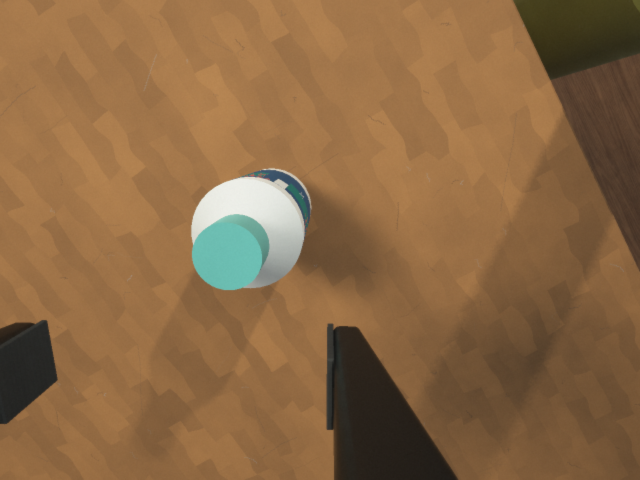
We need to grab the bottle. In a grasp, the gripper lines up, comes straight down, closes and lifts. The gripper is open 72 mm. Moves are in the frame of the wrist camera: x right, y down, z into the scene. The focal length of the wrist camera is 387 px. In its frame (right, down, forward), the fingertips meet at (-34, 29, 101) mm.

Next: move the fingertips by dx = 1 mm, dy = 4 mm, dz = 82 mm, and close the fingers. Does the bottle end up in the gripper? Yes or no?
No

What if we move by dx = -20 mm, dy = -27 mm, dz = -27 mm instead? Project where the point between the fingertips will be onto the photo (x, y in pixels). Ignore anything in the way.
(35, 249)

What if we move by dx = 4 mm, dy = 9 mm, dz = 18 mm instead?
(220, 364)

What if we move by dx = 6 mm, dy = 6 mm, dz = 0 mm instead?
(212, 373)

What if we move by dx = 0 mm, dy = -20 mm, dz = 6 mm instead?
(196, 273)

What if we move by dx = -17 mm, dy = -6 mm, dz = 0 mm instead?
(125, 329)

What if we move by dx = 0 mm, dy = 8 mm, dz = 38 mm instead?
(223, 344)

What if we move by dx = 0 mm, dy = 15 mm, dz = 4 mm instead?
(192, 402)
